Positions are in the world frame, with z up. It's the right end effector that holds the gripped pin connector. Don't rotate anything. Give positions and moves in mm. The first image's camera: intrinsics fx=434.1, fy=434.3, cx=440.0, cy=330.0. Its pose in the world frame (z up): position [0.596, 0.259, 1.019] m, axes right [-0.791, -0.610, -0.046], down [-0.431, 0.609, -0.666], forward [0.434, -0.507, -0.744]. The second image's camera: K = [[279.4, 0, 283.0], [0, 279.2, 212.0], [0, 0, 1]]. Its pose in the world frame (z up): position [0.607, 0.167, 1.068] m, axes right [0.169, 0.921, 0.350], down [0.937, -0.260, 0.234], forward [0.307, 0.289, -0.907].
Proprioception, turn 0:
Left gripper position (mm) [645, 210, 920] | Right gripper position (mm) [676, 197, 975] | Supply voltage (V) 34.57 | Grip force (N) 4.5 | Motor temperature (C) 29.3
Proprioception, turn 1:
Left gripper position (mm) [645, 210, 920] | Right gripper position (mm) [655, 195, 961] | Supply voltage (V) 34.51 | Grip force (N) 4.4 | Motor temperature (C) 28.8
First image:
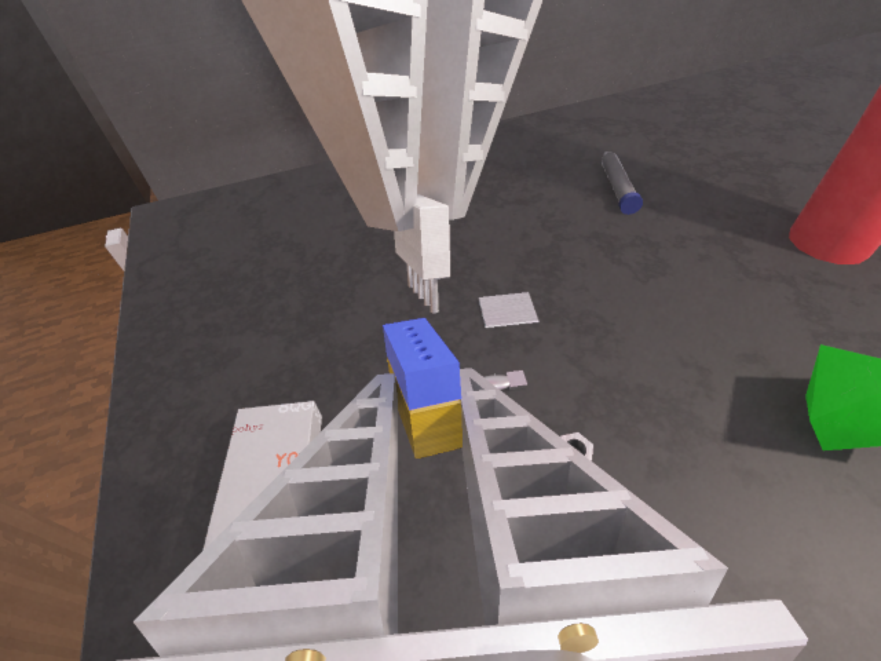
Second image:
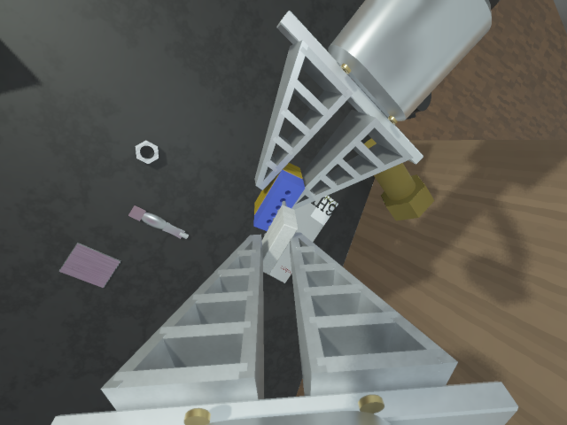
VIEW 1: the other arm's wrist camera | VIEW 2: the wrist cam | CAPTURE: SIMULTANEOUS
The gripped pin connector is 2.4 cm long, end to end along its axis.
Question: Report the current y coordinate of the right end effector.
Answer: 195
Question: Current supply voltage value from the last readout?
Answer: 34.51 V
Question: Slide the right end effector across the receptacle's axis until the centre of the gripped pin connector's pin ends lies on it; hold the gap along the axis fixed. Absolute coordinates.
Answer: [657, 197, 961]
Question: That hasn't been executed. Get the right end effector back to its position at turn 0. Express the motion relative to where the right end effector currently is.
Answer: [21, 2, 14]
